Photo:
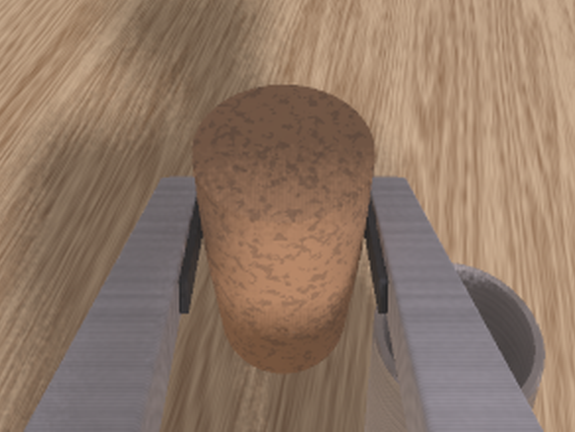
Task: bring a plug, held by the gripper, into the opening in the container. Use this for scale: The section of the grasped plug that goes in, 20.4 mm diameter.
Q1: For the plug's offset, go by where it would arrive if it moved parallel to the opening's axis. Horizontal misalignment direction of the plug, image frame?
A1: left
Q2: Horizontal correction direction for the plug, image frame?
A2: right
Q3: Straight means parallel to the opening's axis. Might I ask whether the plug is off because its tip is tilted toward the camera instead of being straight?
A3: No
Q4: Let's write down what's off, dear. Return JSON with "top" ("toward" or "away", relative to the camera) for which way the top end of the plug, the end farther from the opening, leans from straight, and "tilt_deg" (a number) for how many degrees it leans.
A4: {"top": "toward", "tilt_deg": 3}
